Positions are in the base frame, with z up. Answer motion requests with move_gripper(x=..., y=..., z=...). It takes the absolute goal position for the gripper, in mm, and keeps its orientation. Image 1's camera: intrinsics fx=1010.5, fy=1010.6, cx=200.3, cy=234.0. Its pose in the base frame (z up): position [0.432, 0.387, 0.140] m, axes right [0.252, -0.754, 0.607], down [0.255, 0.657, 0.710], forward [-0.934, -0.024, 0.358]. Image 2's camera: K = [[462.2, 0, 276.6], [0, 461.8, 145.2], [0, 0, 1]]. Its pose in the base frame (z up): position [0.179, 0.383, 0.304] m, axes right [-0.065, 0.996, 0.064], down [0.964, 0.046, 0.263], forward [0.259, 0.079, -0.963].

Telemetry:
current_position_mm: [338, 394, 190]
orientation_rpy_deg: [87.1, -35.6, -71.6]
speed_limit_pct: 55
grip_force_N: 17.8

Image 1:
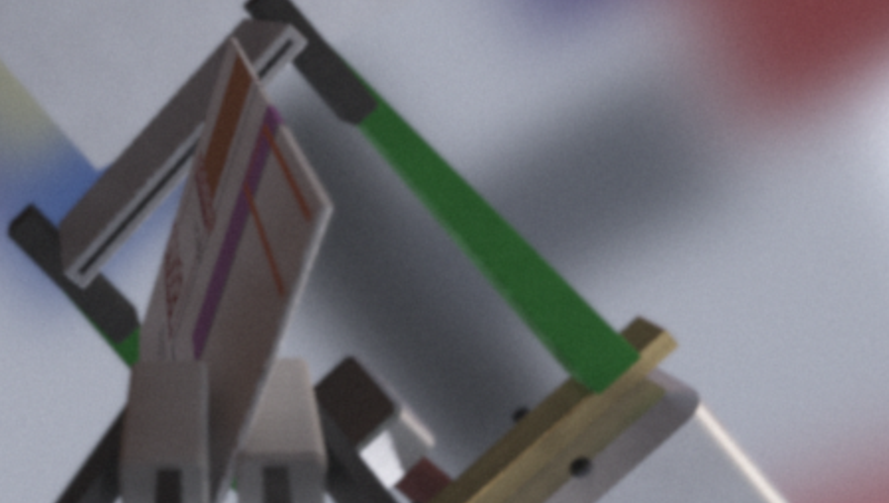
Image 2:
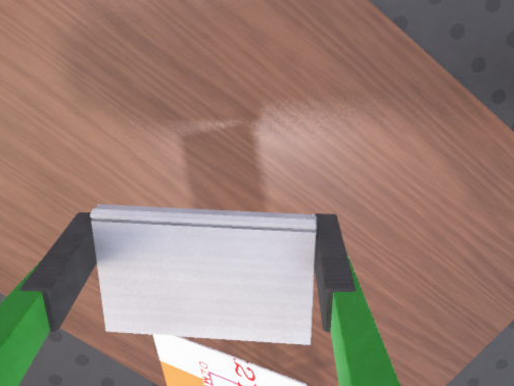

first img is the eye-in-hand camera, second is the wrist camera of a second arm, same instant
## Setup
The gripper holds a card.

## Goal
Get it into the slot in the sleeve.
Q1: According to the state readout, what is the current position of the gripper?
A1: [338, 394, 190]
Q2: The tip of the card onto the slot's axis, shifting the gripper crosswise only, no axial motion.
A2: move_gripper(x=338, y=390, z=186)
